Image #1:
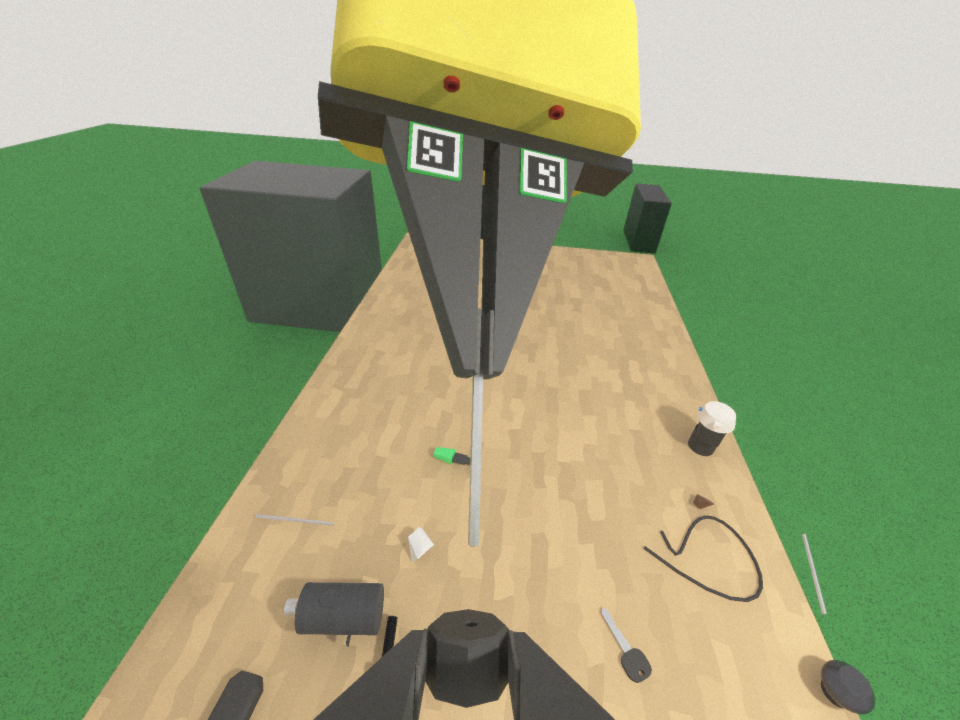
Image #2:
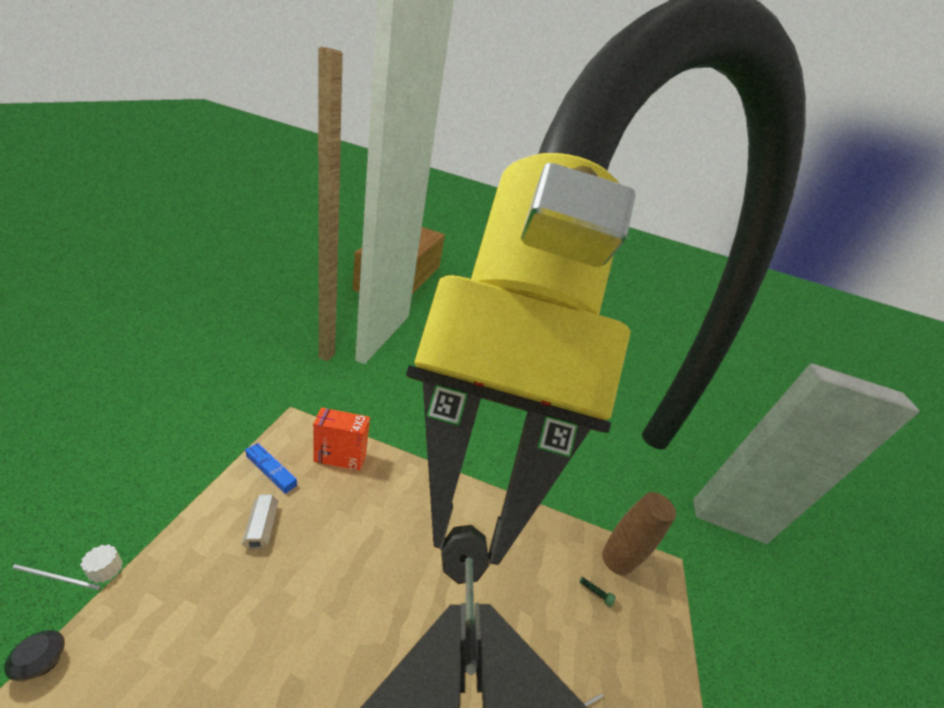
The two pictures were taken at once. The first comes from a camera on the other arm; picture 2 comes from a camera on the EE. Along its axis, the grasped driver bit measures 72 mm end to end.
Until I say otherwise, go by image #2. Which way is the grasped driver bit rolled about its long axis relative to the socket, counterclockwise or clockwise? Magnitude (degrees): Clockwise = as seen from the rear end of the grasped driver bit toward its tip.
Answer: Unclear from this view: somewhere between 7° counterclockwise and 40° counterclockwise. A closer look or another angle would help.
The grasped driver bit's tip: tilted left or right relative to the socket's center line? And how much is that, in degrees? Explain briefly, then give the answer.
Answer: Tip at (468, 561)
50 mm back along its center line: (470, 623)
If it were straight, that would be at (470, 623)
The difference has a component of 0.0 px right
At about 3.18 px/mm, that's 0.0 / 3.18 = 0.0 mm
Its rear end leans asin(0.0 / 50) = 0° that way
Final answer: 0°
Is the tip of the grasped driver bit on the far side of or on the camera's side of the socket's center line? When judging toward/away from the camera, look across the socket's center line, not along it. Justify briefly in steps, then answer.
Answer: Image #2: tip at (468, 561), socket at (463, 559)
Image #1: tip at (473, 545), socket at (471, 623)
Let g be the gap along the axis, d the offset away from image #2's camera, and s the offset to the right in image #2
s ≈ 2.5 mm
In image #2 it looks 0.7 mm out along the axis: 0.35 g + 0.94 d - 0.01 s = 0.7
In image #1 it looks 19.7 mm out along the axis: 0.93 g + 0.35 d - 0.11 s = 19.7
Solving: g = 24.6 mm, d = -8.4 mm
Final answer: Camera's side
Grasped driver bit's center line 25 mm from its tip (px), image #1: (475, 459)
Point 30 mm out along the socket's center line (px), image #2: (463, 586)
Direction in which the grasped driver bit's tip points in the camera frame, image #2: [-0.02, 0.10, 0.99]
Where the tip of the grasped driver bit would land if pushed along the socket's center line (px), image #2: (468, 541)
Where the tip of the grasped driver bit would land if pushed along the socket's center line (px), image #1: (470, 636)
